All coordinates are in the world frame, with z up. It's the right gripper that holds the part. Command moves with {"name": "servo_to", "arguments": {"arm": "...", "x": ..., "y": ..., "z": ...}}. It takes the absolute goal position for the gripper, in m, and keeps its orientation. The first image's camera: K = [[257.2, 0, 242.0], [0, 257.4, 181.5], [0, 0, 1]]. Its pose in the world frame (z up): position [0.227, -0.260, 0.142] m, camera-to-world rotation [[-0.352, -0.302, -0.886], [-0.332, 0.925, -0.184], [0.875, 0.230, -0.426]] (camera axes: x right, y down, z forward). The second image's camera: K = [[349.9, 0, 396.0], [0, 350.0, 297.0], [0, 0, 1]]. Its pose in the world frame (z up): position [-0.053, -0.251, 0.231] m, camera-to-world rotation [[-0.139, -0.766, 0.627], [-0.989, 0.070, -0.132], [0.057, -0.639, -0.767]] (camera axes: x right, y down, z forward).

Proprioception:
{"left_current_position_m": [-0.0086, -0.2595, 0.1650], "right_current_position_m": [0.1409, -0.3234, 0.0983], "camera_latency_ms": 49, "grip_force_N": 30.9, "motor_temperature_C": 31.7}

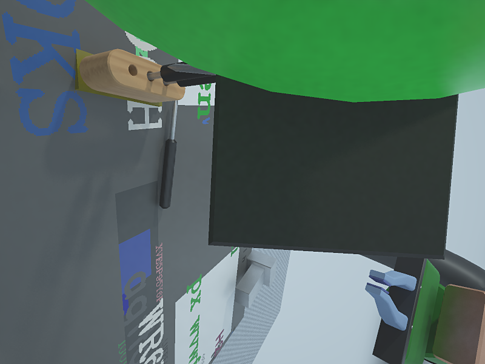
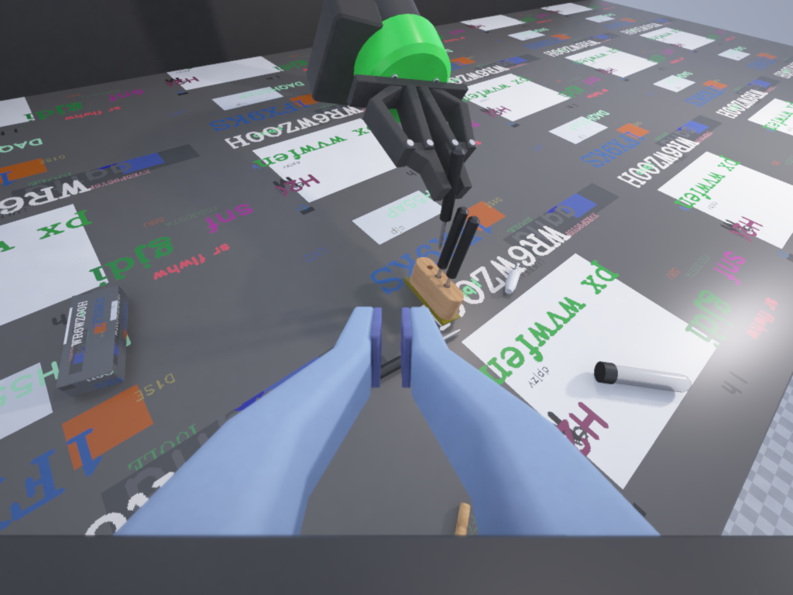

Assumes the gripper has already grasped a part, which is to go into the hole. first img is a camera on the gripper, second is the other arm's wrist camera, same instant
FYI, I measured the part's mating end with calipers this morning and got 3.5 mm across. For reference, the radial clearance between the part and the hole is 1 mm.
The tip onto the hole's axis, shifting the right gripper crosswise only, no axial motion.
{"name": "servo_to", "arguments": {"arm": "right", "x": 0.1440, "y": -0.3219, "z": 0.0983}}
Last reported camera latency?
49 ms
